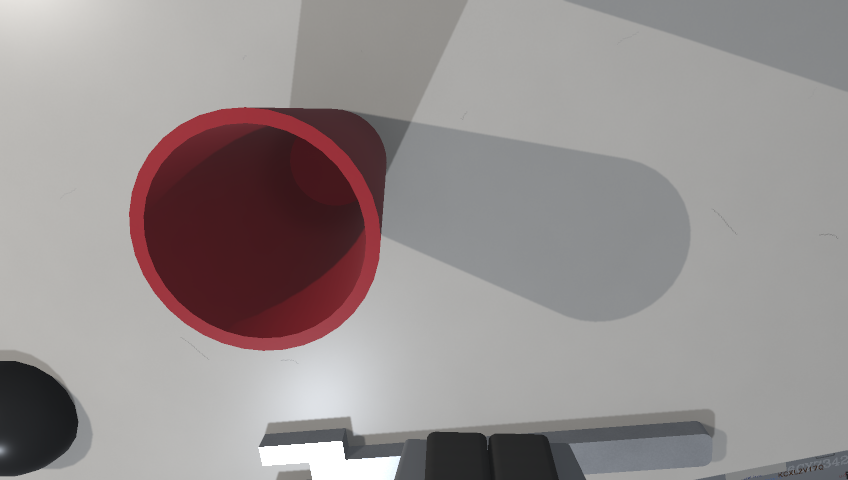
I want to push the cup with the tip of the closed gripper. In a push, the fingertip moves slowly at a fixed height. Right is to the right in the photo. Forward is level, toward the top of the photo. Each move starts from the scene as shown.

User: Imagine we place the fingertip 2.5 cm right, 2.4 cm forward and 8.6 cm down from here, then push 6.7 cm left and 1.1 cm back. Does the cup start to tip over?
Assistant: Yes

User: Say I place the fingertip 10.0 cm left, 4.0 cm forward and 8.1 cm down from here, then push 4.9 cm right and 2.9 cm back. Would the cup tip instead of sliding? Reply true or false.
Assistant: true

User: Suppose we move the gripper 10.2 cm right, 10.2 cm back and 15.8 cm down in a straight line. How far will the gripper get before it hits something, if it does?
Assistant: All the way
